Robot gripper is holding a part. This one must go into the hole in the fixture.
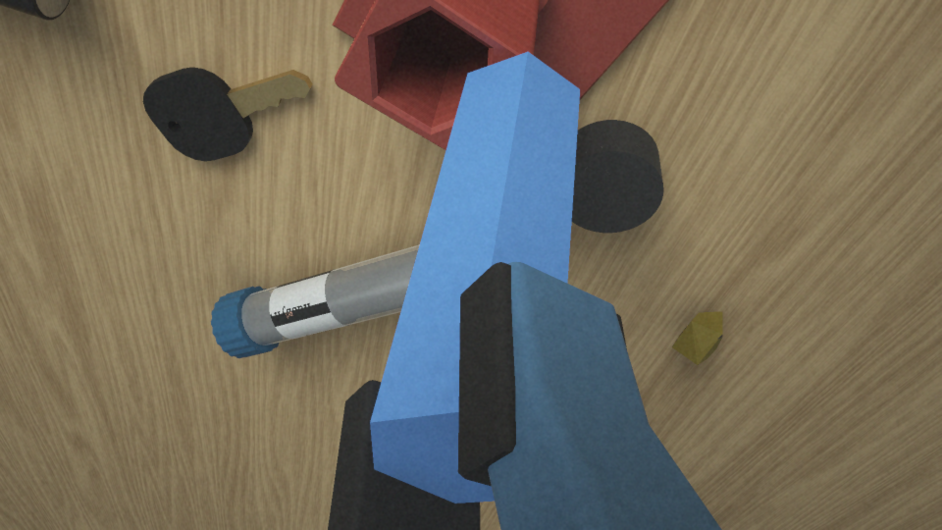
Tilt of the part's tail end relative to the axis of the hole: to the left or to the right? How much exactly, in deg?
1° left

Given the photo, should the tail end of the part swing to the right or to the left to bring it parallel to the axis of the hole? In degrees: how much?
1° right

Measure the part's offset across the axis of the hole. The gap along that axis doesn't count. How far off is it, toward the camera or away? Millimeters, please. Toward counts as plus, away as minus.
-1.4 mm

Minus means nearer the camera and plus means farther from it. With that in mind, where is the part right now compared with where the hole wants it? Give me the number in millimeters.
+1.4 mm

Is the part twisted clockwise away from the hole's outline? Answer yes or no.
Yes

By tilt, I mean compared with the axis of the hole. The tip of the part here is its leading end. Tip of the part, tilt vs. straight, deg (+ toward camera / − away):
3°

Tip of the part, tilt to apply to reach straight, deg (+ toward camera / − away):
-3°
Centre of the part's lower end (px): (519, 108)
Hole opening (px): (430, 75)
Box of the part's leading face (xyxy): [464, 54, 578, 156]
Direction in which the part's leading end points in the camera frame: [0.15, -0.73, 0.67]
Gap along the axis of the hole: 2.1 mm
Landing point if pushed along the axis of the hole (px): (520, 103)
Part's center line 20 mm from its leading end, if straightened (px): (511, 171)
